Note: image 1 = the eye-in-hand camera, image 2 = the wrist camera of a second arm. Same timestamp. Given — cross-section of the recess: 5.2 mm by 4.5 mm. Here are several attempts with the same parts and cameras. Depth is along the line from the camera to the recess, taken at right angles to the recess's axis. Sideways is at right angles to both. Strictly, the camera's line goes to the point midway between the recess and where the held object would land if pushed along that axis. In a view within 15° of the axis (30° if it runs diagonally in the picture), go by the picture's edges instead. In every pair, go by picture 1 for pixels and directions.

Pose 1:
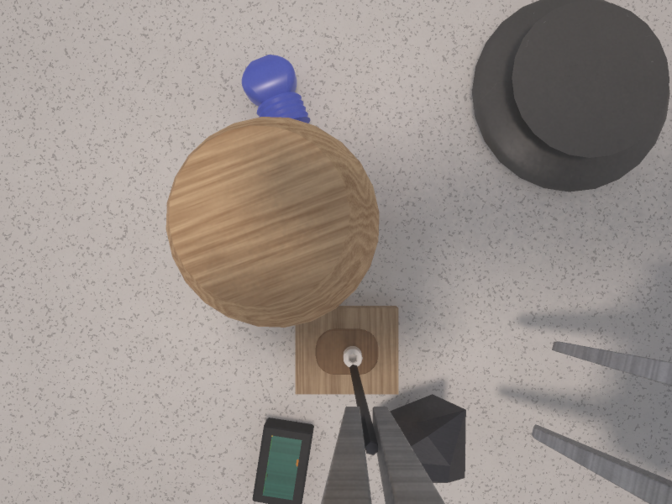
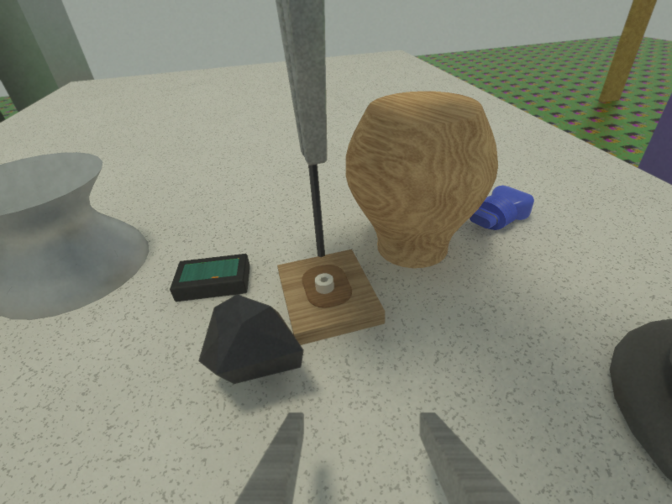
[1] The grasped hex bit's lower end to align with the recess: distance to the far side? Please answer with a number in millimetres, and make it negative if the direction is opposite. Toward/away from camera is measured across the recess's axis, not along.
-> 0
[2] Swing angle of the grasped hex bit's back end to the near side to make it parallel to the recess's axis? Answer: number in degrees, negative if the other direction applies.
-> +0.3
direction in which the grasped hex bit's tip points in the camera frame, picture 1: [-0.04, 0.00, 1.00]

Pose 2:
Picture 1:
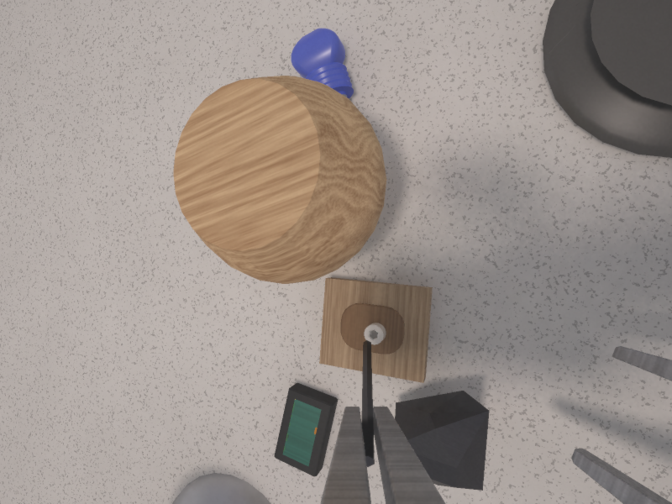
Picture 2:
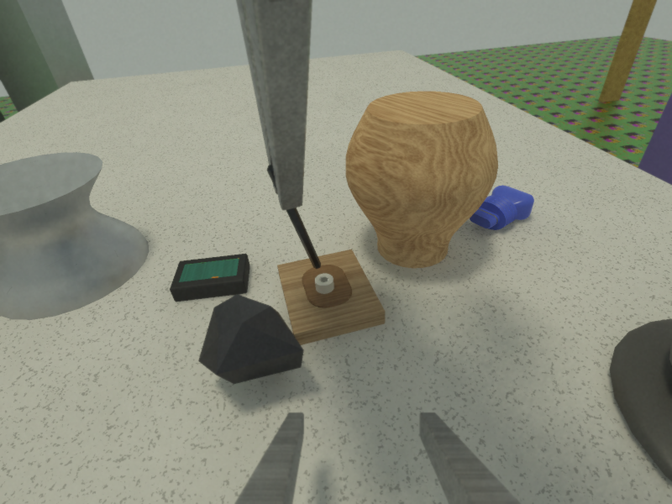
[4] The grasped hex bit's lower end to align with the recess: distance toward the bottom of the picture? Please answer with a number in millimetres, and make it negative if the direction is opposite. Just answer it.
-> -3
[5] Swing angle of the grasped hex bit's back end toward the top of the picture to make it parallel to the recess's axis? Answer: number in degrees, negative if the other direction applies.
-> +14.2
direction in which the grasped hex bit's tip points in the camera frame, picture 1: [0.07, -0.23, 0.97]

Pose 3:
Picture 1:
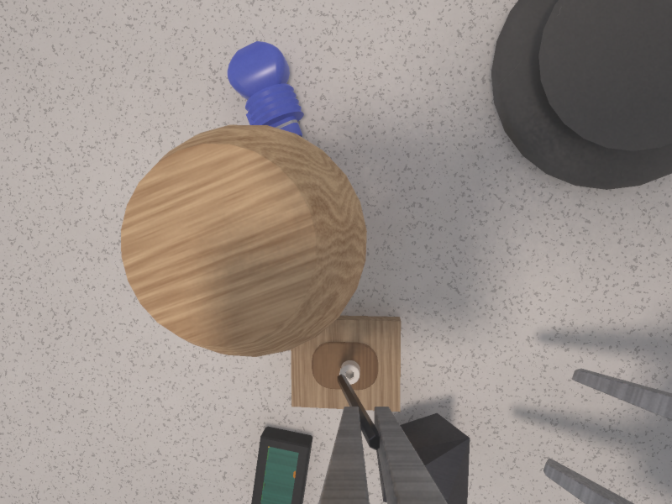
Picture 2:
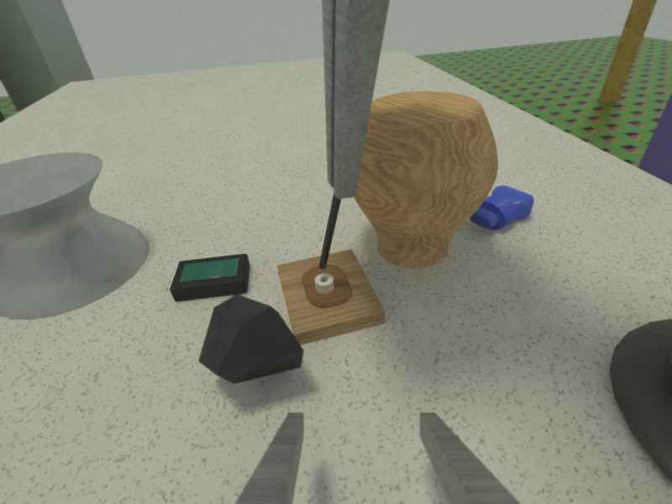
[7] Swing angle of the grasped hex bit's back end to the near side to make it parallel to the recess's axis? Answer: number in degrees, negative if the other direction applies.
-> -12.1
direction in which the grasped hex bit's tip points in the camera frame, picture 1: [-0.14, 0.09, 0.99]

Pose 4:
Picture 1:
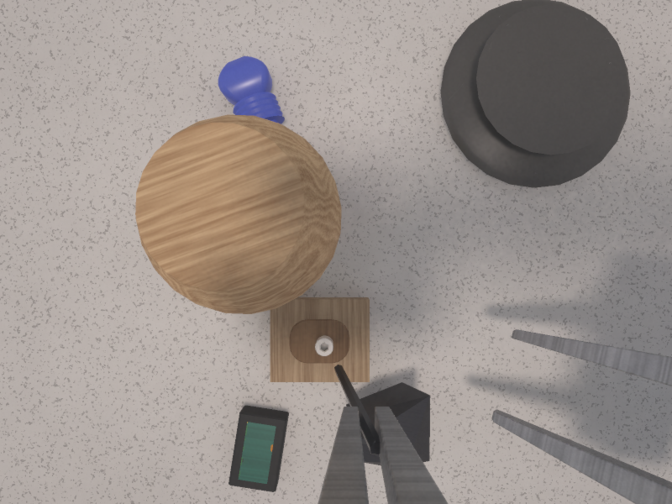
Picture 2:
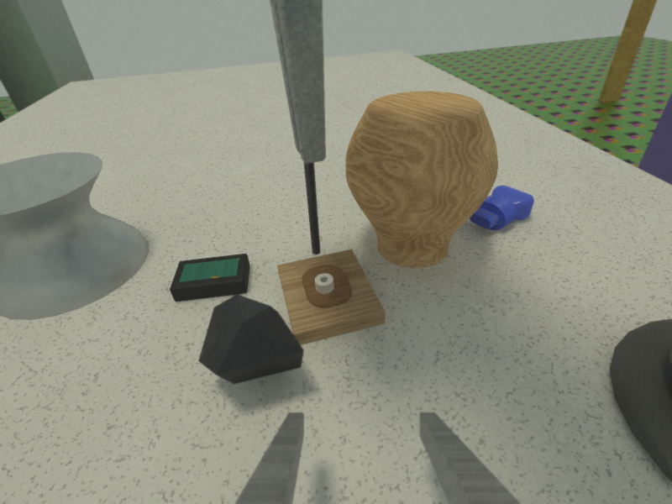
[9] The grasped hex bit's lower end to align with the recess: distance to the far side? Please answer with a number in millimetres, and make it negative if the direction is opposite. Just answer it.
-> -3
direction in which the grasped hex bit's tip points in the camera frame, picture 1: [-0.16, 0.00, 0.99]

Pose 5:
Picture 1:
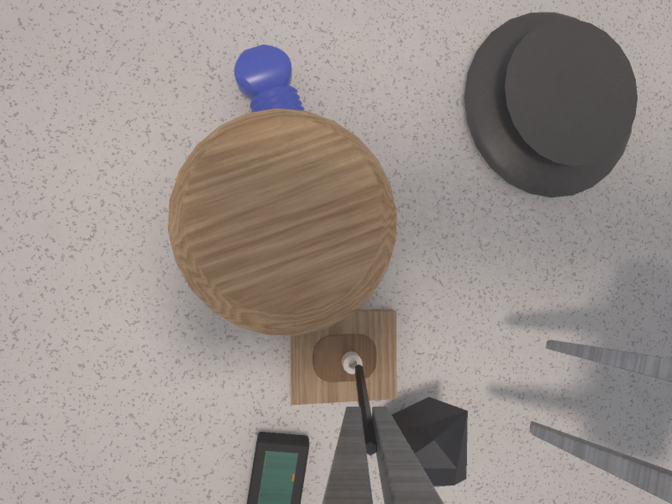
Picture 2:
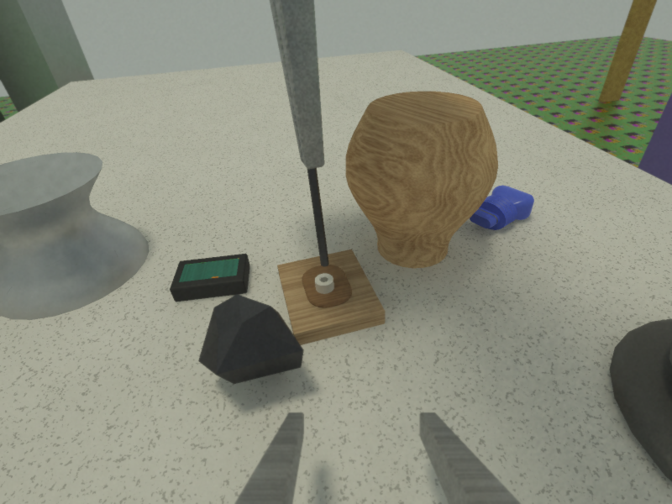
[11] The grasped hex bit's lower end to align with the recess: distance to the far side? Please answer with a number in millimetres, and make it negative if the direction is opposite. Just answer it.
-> +1
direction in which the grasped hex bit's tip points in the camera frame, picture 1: [0.00, 0.00, 1.00]
